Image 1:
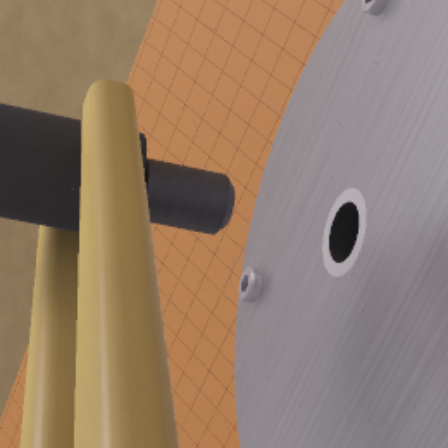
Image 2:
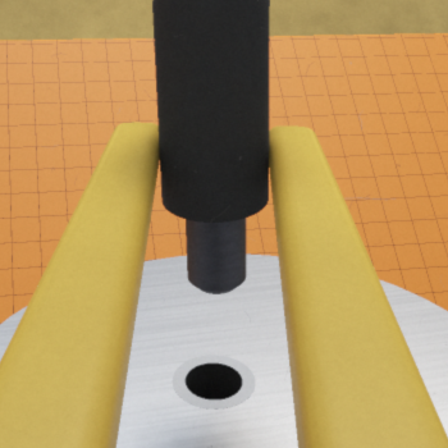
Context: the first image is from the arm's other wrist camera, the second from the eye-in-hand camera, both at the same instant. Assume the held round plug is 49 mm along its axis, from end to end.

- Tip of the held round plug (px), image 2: (217,283)
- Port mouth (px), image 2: (213,381)
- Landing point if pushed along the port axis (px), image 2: (214,381)
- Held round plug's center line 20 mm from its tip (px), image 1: (89,178)
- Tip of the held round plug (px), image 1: (227,206)
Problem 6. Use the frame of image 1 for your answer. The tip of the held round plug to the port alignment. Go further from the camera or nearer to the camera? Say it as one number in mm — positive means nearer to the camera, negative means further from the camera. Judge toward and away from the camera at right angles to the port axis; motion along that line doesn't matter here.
-0.1
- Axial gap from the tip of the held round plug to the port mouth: 18.0 mm
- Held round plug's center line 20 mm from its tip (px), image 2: (214,158)
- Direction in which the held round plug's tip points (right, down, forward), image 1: [0.97, 0.19, 0.15]
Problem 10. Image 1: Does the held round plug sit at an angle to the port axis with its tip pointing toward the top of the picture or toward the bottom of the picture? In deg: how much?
1 degree up
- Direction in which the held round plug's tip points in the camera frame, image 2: [0.03, 0.92, 0.40]
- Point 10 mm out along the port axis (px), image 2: (215,328)
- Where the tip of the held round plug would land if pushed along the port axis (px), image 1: (344,231)
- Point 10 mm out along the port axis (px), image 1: (279,218)
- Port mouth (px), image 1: (344,232)
